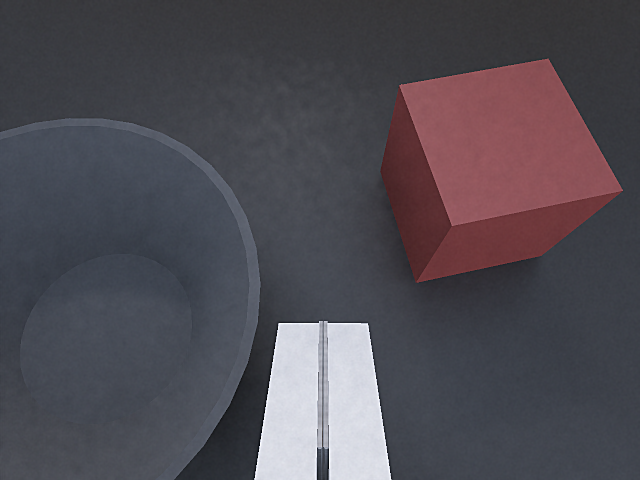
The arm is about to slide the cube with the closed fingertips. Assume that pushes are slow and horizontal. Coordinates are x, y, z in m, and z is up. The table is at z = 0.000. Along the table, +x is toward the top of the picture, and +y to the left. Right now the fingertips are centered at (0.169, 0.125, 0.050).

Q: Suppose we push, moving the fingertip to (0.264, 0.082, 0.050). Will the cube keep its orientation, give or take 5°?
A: No

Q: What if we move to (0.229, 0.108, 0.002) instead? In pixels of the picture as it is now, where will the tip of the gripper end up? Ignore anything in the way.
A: (359, 231)

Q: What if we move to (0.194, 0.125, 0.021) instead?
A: (323, 293)
